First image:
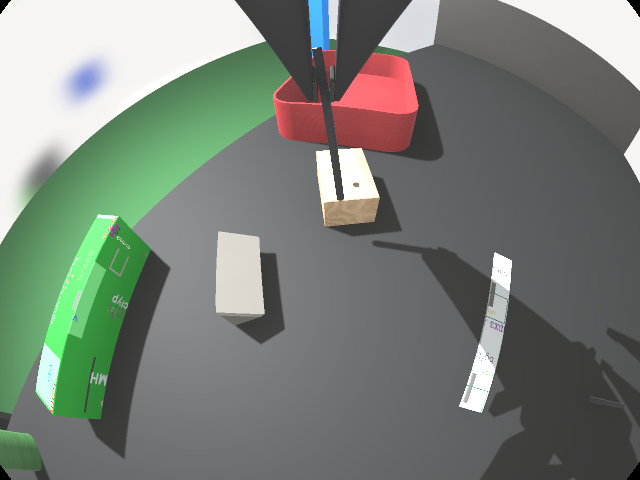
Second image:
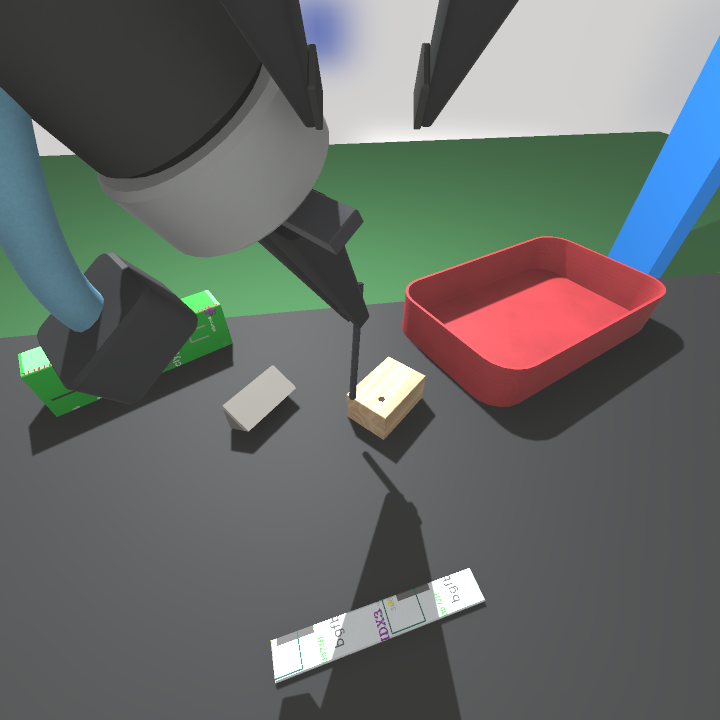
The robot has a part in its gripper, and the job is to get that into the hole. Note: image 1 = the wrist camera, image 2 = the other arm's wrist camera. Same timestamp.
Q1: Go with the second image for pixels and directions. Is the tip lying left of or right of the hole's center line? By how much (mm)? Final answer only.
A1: left, 21.1 mm
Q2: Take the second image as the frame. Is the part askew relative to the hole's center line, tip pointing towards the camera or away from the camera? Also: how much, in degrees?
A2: towards, 13.9°
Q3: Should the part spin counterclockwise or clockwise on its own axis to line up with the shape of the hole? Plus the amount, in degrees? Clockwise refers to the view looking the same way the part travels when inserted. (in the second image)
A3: Unclear from this view: probably between 2.0° counterclockwise and 37.0° counterclockwise. I'd look again from closer, or from another side.
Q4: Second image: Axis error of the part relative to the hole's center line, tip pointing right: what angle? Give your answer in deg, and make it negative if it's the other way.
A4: -3.2
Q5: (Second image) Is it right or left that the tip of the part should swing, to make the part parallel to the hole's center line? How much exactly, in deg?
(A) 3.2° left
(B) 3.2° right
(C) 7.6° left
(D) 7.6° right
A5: B
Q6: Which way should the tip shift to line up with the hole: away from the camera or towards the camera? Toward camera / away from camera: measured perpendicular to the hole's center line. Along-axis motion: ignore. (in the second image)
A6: away
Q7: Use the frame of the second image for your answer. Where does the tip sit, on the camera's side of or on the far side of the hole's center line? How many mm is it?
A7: camera's side, 5.4 mm
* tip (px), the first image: (340, 198)
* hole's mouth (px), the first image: (356, 184)
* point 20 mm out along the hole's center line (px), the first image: (358, 161)
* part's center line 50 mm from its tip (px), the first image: (328, 116)
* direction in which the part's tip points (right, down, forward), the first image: [0.16, 0.70, 0.69]
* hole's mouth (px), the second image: (381, 399)
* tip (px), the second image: (352, 398)
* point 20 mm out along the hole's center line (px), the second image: (382, 380)
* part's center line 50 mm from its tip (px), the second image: (356, 334)
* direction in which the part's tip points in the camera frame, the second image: [-0.06, 0.87, 0.49]
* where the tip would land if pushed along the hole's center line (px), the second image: (352, 404)
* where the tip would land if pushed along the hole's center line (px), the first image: (340, 206)
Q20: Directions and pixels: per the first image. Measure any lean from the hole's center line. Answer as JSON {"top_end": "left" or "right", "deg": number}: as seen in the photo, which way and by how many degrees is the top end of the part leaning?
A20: {"top_end": "left", "deg": 8.6}
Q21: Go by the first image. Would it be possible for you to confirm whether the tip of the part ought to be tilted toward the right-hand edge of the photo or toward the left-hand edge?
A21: It ought to be tilted toward the left-hand edge.
